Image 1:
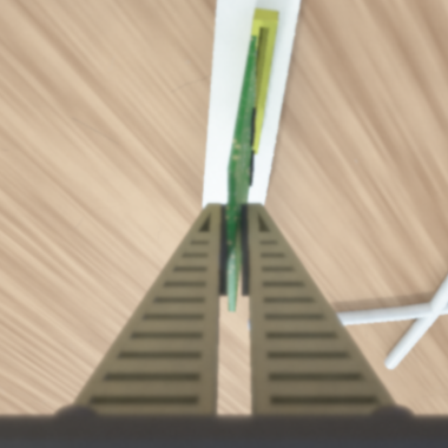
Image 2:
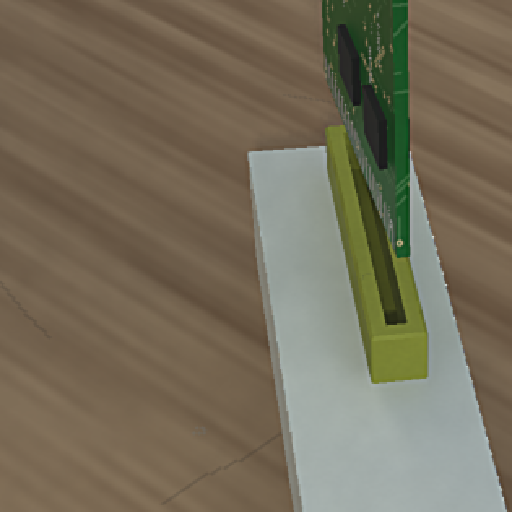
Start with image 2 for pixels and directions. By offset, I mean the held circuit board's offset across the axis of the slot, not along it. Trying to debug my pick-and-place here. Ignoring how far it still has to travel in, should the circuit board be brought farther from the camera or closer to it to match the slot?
Closer

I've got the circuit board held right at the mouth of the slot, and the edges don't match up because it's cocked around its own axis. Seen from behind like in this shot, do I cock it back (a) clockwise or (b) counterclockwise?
a

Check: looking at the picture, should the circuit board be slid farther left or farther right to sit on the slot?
Farther right

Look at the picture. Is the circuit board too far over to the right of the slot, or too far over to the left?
left

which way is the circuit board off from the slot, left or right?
left
